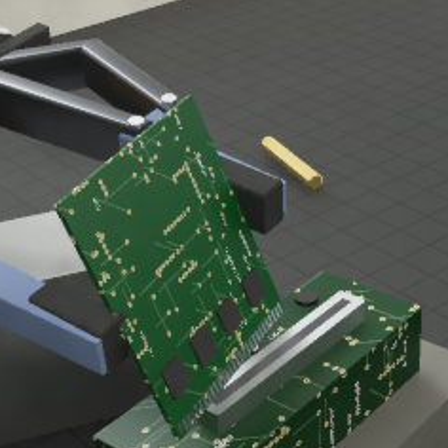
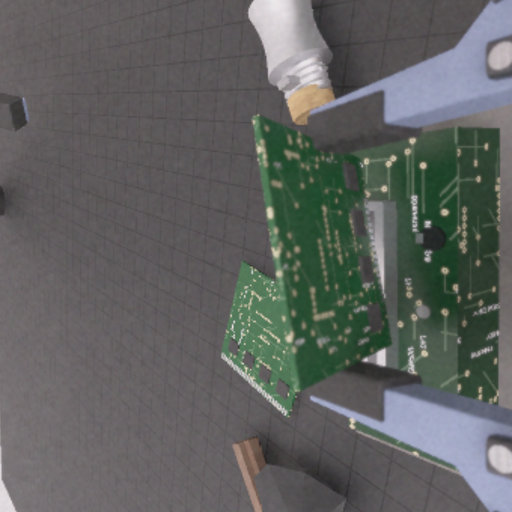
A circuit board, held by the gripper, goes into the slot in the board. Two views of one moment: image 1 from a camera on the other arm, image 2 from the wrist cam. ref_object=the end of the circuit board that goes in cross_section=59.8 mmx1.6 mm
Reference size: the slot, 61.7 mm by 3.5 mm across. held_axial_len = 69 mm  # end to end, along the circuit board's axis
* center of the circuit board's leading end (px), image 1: [234, 371]
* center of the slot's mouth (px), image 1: [284, 348]
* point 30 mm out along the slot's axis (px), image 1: [279, 257]
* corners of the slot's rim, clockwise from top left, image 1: [207, 401], [342, 297], [352, 301], [217, 405]
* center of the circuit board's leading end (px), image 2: [373, 249]
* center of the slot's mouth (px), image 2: [371, 305]
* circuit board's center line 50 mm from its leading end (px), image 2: [310, 249]
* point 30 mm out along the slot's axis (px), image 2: [308, 321]
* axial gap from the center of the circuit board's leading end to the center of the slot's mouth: 2 mm
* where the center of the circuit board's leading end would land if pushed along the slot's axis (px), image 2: [377, 249]
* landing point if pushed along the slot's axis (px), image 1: [235, 377]

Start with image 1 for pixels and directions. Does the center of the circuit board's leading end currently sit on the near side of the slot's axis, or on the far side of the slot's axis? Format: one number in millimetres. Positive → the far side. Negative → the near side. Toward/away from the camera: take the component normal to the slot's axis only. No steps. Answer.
-12

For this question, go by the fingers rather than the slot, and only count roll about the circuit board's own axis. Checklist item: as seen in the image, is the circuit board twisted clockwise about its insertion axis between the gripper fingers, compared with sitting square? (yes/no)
No

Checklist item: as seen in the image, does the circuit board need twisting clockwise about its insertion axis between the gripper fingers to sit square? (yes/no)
Yes

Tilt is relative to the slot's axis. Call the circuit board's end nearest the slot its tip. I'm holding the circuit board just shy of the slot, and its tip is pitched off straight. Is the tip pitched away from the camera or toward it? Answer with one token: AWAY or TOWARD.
TOWARD

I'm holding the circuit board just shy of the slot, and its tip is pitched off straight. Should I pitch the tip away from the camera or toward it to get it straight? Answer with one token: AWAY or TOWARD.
AWAY

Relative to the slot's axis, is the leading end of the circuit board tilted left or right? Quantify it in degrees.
right, 18°

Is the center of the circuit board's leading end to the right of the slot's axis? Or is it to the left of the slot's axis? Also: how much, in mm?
left, 14 mm

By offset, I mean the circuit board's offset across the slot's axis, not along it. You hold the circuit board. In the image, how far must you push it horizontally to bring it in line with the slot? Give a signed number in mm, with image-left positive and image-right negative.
-14 mm

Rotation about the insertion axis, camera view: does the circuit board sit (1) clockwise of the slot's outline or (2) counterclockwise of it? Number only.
2
